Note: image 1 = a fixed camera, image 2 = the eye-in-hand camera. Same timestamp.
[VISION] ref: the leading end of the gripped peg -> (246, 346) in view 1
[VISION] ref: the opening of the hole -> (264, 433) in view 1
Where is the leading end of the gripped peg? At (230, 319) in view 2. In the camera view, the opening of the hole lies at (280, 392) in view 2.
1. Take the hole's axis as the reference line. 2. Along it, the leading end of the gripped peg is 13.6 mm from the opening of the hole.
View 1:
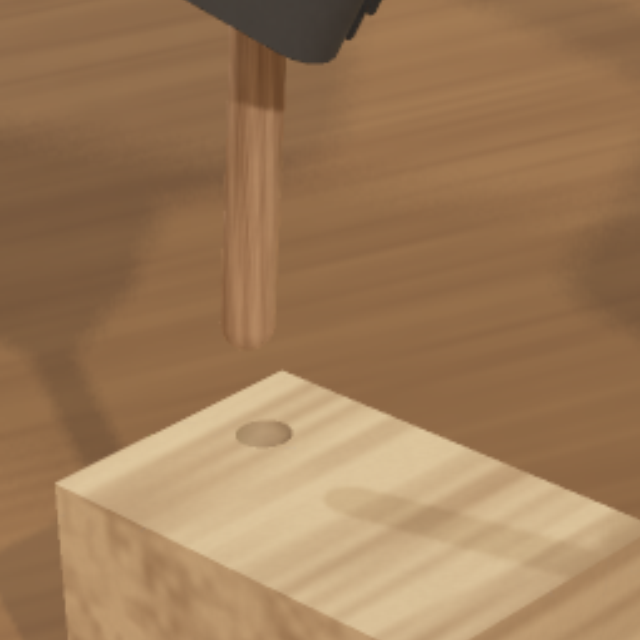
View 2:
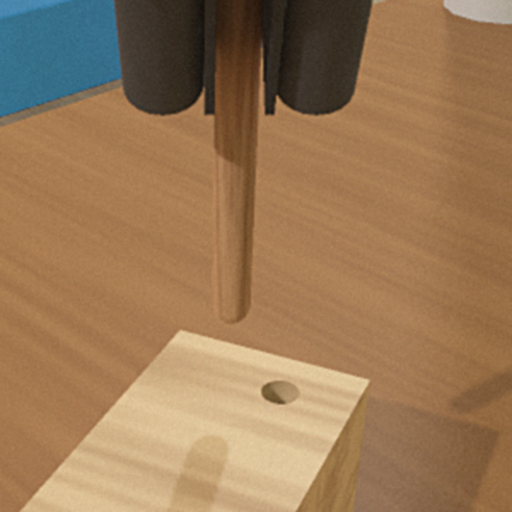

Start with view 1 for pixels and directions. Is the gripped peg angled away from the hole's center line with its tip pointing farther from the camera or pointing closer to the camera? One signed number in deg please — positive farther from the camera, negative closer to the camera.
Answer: 1
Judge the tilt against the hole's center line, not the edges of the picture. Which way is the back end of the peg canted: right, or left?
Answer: It's canted right.
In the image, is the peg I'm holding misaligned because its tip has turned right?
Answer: No
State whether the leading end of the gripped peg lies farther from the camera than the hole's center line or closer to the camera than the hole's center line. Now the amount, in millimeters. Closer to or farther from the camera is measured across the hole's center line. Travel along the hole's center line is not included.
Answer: 7.5 mm closer
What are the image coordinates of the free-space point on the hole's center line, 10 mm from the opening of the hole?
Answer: (259, 344)
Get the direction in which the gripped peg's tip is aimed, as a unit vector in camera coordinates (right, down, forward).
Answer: [-0.02, 0.88, 0.48]
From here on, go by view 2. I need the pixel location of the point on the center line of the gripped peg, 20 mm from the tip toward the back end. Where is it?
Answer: (234, 190)
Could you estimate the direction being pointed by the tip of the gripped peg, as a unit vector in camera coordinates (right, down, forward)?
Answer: [0.00, 0.74, 0.68]
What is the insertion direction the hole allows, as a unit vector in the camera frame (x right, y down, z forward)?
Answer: [0.00, 0.79, 0.61]
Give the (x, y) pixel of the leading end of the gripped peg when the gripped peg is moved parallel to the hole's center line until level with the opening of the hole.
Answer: (229, 398)
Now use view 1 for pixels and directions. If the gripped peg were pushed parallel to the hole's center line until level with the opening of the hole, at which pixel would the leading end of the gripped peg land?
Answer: (252, 471)
